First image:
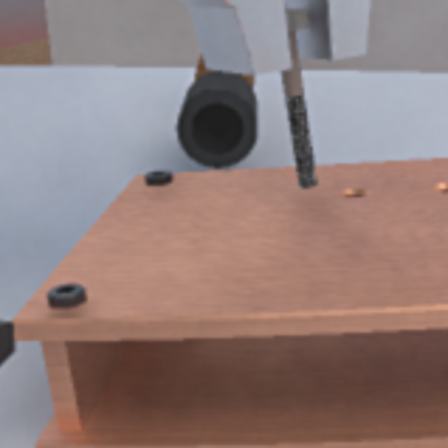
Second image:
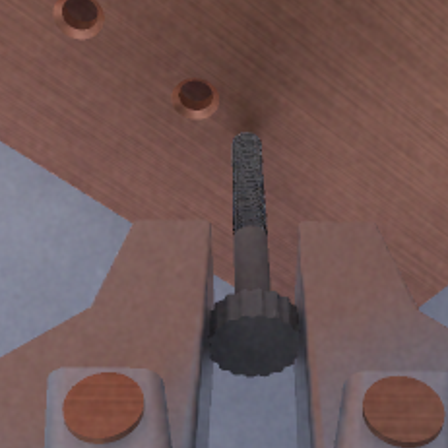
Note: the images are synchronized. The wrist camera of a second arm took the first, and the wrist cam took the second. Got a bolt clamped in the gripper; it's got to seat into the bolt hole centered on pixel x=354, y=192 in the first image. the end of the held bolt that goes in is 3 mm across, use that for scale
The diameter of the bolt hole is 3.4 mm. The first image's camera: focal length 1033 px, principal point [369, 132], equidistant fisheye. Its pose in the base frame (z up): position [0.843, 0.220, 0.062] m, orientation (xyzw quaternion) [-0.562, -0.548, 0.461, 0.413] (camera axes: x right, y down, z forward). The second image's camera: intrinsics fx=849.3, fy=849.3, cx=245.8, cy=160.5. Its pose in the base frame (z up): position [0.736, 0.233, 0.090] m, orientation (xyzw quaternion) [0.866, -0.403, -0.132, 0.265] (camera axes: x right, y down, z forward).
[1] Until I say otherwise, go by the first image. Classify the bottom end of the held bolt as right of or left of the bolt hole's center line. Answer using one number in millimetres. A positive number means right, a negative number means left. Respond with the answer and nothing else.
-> -7

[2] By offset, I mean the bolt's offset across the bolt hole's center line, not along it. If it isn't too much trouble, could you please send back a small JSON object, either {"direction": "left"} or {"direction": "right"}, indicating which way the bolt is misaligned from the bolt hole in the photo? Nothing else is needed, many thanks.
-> {"direction": "left"}

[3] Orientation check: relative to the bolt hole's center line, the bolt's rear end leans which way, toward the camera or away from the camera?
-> Away

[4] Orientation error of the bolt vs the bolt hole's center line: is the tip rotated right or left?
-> Right
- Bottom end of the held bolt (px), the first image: [308, 186]
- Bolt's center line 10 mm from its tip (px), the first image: [298, 119]
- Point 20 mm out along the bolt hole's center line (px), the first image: [344, 56]
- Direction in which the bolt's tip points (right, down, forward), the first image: [0.13, 0.97, 0.21]
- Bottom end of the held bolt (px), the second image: [246, 143]
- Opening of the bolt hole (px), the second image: [195, 99]
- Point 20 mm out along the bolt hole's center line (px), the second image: [179, 228]
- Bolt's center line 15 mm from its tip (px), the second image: [251, 249]
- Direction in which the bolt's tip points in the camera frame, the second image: [-0.03, -0.61, 0.79]
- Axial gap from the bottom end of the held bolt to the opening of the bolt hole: 1 mm
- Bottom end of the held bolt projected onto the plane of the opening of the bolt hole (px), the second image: [246, 136]
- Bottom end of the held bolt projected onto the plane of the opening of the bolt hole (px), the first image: [309, 195]
